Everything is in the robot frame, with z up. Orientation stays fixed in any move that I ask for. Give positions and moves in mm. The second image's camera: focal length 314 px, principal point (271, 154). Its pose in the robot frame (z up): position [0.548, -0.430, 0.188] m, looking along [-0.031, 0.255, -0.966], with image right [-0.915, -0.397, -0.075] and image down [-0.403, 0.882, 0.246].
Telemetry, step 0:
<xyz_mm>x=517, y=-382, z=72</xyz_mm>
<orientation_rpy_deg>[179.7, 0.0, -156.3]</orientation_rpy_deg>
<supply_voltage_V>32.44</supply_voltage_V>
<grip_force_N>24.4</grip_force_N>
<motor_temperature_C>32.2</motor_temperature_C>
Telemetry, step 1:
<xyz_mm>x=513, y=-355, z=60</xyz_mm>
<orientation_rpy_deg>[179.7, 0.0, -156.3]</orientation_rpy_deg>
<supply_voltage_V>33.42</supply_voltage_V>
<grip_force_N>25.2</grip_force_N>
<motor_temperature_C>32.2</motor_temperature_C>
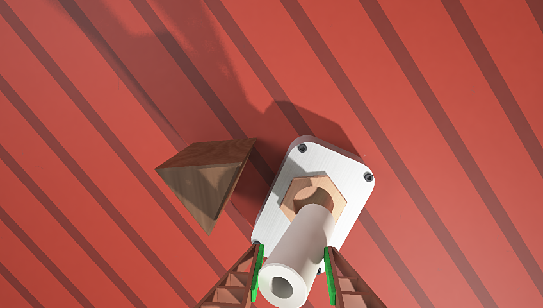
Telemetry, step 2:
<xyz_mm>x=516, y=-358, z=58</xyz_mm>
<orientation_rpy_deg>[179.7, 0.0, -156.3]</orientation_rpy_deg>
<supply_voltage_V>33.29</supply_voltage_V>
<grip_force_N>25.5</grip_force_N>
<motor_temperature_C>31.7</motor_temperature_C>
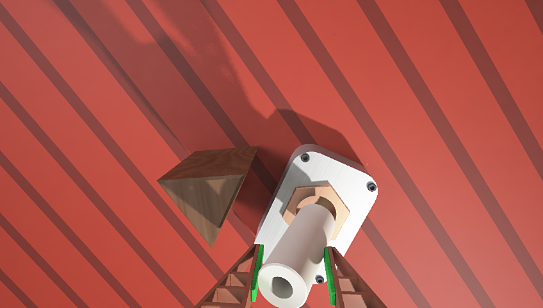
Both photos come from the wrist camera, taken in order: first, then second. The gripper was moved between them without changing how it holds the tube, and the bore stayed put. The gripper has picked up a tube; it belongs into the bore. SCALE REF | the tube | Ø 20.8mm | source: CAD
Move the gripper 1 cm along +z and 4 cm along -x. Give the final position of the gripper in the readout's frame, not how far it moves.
x=476, y=-358, z=68
